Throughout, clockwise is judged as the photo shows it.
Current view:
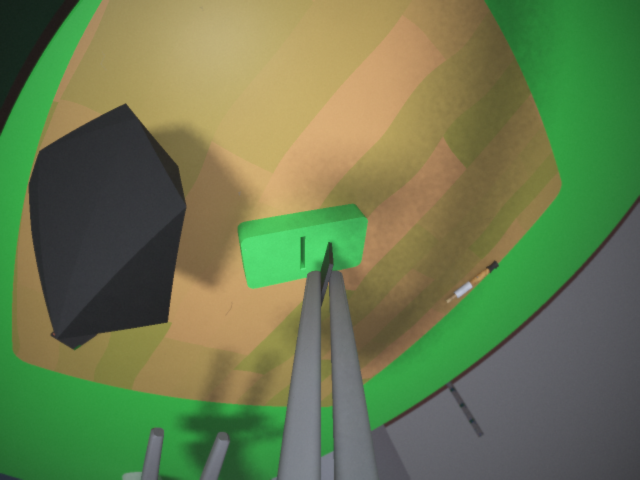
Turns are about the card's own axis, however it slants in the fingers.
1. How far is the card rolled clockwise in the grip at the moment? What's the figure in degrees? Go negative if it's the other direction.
15
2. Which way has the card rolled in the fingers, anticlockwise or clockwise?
clockwise
